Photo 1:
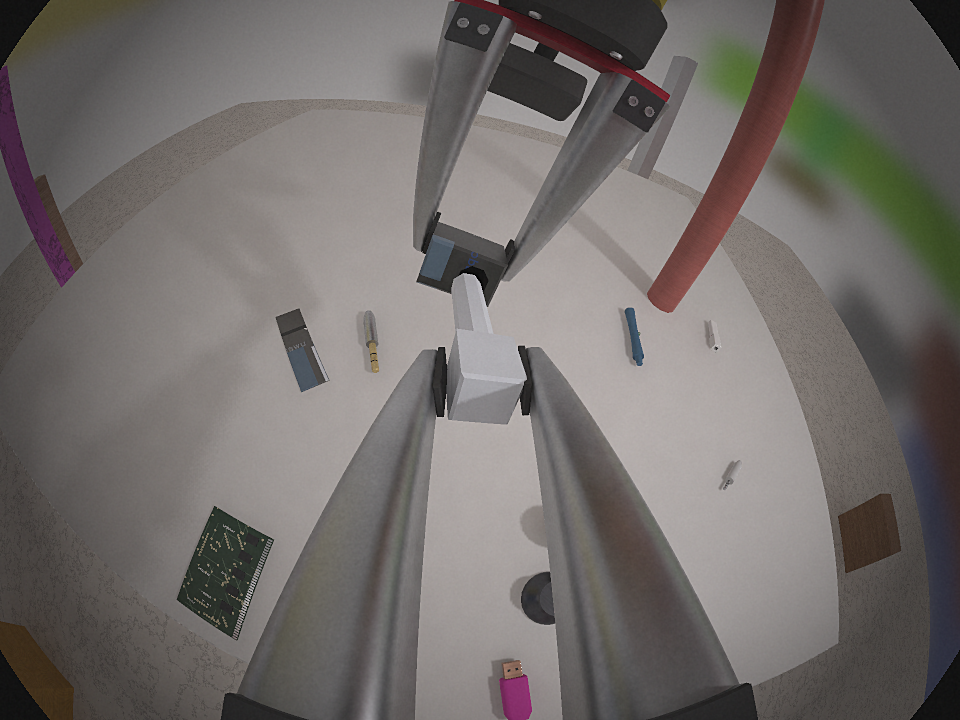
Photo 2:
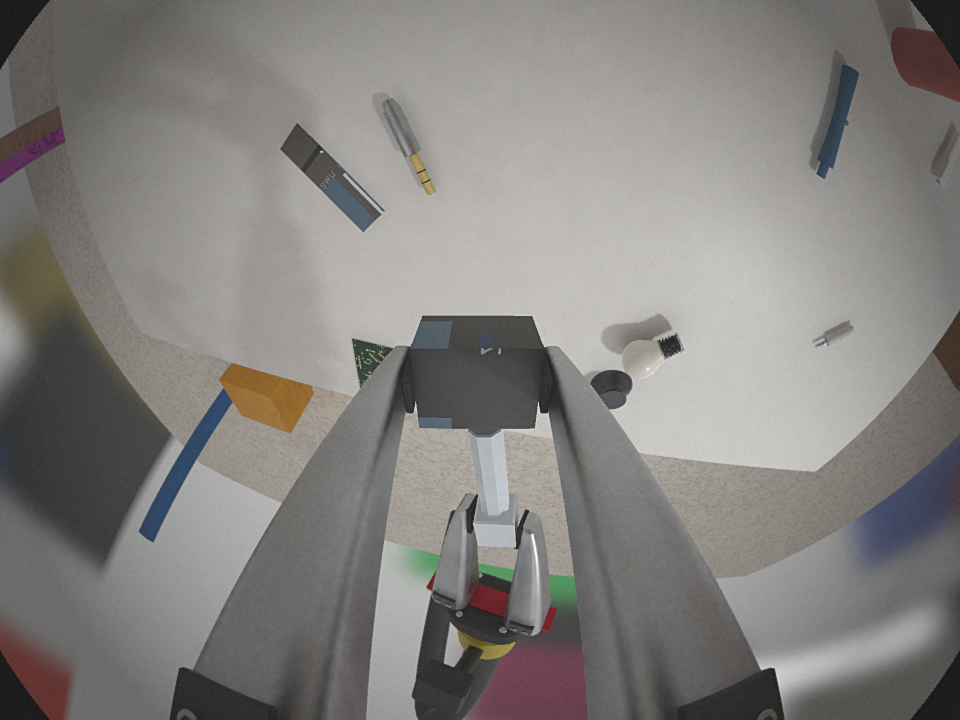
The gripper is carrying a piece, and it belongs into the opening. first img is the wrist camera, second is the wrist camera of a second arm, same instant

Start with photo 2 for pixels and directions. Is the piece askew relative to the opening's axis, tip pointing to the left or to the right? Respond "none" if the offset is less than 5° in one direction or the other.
Left
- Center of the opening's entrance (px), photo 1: [472, 281]
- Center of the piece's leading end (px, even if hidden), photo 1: [465, 285]
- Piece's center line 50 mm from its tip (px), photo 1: [477, 351]
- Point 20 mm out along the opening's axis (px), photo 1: [471, 299]
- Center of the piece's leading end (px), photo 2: [485, 425]
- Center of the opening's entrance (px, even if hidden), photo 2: [494, 406]
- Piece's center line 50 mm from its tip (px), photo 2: [495, 505]
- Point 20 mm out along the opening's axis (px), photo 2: [492, 447]
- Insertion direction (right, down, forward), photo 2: [0.01, -0.87, -0.49]
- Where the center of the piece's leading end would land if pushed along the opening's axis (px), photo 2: [485, 407]
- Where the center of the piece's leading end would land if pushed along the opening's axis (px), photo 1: [466, 278]
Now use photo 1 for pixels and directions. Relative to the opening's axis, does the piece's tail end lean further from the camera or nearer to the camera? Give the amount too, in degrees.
Further, 2°
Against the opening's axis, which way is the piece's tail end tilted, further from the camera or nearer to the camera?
Further
